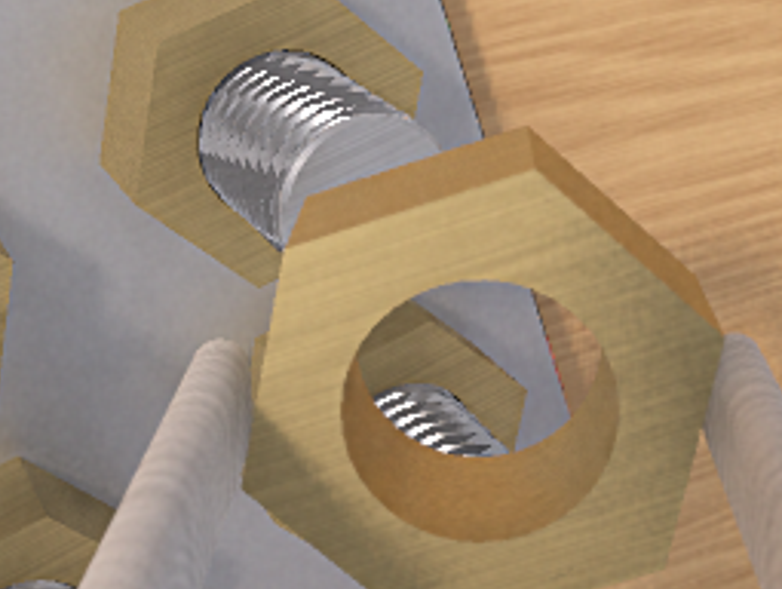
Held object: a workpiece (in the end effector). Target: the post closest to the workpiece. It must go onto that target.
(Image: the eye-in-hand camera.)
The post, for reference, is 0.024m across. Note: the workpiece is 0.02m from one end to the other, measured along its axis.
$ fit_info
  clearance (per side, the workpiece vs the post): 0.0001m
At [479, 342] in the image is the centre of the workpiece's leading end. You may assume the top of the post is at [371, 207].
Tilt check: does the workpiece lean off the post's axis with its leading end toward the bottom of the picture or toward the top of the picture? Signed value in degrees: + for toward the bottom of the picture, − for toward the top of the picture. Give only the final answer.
6
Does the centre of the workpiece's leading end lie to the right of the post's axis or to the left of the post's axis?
Left
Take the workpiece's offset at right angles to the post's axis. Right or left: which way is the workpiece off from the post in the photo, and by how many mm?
Left, 6 mm
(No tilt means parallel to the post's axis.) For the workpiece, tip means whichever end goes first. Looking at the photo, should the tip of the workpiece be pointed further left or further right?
It should be pointed further left.
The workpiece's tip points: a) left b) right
b
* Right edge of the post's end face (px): [452, 194]
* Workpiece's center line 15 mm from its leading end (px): [479, 393]
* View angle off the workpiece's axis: 18 degrees
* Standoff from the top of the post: 43 mm
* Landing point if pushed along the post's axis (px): [325, 210]
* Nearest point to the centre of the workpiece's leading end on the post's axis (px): [532, 336]
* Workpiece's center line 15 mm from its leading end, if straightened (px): [549, 402]
